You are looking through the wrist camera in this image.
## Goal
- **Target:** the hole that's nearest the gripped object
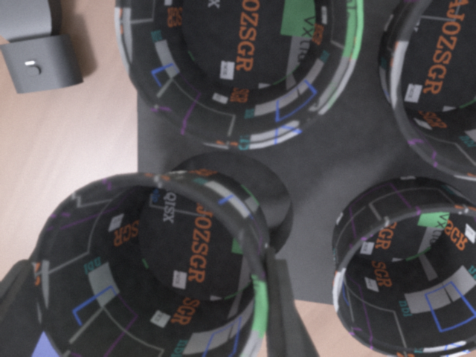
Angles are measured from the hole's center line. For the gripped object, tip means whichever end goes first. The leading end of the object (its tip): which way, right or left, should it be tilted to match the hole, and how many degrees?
Left, 10°
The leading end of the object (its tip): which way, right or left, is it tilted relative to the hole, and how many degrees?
Right, 10°
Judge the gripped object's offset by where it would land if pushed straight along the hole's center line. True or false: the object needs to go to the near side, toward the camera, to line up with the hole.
True
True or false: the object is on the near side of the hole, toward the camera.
False
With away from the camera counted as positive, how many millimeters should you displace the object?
-3 mm
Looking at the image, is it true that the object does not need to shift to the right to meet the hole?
No
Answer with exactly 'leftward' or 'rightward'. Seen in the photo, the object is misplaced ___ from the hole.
leftward
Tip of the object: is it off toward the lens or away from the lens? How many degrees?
Away from the lens, 13°
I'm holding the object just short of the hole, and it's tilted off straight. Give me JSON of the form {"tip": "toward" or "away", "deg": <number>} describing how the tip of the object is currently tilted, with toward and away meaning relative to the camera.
{"tip": "away", "deg": 13}
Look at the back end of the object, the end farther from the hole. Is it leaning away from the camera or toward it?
Toward it
